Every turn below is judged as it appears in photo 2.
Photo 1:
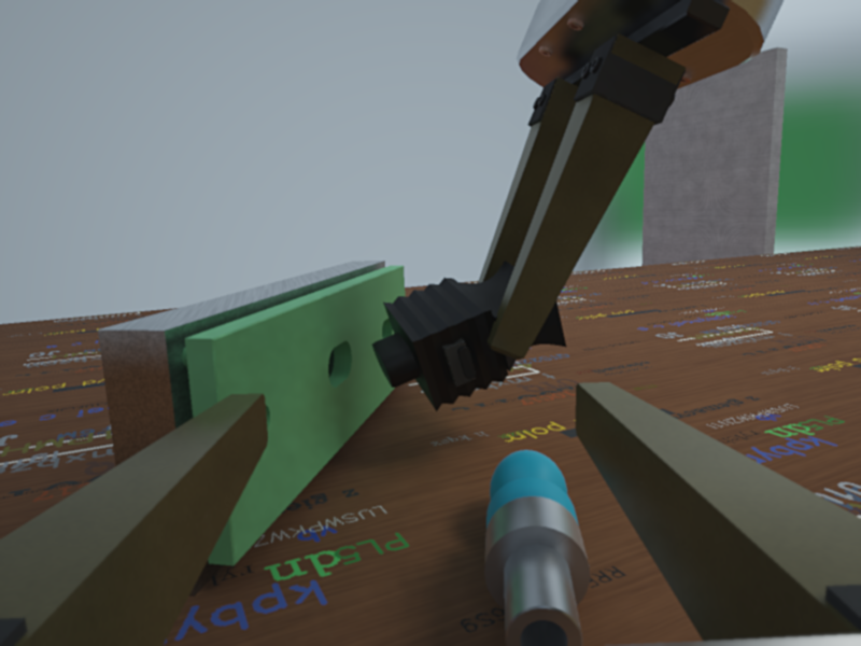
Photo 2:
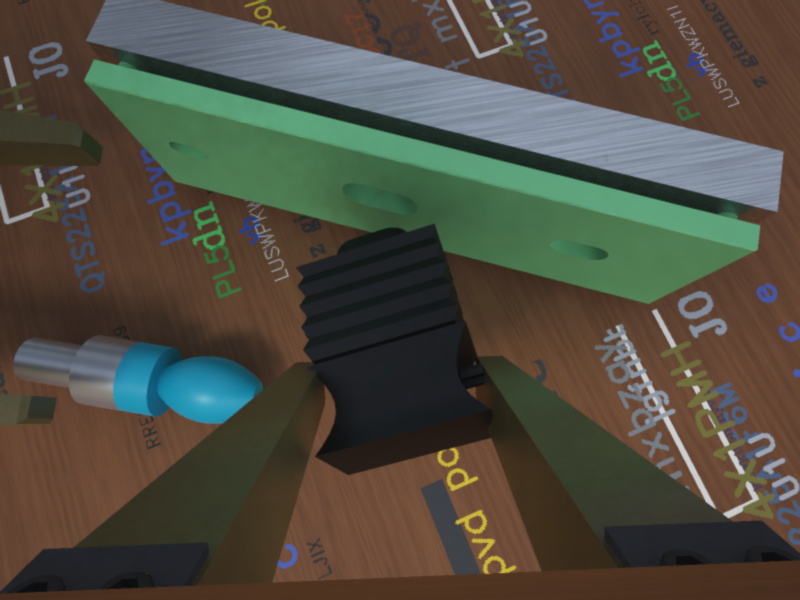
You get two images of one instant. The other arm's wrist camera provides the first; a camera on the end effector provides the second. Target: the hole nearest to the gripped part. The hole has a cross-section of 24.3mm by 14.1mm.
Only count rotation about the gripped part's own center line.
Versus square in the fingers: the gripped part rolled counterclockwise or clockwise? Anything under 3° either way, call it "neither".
Counterclockwise

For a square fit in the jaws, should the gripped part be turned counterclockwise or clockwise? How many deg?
15° clockwise
